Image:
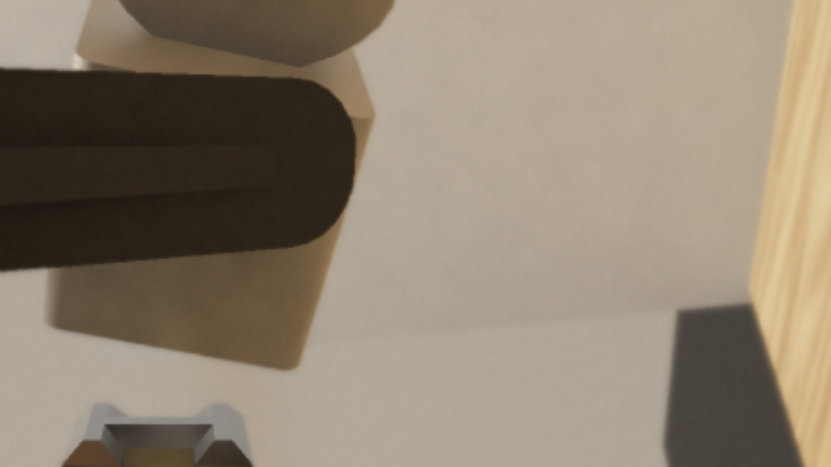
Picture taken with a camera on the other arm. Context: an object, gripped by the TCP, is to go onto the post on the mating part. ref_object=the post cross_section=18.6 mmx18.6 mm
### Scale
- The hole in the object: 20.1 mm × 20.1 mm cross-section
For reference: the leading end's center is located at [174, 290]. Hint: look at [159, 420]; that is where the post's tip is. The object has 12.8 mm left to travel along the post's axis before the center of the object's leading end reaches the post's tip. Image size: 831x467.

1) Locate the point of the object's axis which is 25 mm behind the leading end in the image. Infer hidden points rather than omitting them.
[227, 37]
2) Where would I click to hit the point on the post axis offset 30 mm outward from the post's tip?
[156, 111]
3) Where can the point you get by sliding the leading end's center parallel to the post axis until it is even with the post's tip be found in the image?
[174, 412]
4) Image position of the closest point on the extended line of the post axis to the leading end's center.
[158, 295]
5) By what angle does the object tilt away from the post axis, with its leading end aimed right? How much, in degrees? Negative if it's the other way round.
-11
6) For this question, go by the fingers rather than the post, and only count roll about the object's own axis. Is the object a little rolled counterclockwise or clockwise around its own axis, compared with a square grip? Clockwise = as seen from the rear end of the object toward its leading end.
Clockwise
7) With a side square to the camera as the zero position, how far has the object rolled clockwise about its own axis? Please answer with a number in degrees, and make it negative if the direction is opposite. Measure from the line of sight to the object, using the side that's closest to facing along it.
-4
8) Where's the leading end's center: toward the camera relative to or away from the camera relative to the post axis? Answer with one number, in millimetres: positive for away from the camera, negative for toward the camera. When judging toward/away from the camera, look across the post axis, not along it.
3.4
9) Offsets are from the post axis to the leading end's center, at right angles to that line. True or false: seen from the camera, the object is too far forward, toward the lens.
False
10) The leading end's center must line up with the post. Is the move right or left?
Left
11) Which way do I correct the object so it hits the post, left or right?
left
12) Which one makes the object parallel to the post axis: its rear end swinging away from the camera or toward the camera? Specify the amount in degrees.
Away, 19°
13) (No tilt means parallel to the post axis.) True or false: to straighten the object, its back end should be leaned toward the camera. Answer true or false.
false
